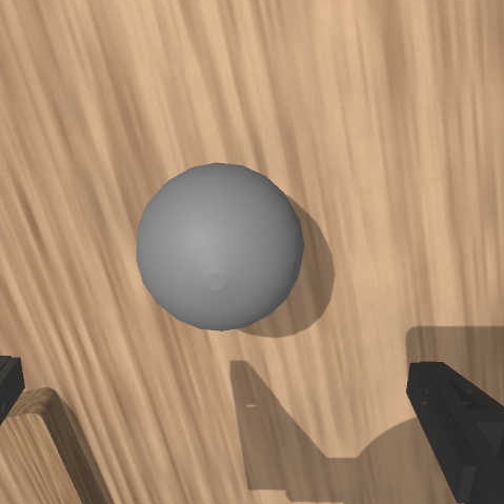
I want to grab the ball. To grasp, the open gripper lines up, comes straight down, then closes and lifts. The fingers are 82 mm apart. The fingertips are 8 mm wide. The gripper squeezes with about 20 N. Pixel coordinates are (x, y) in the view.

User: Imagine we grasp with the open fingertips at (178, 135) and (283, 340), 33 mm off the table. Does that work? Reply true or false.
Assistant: true
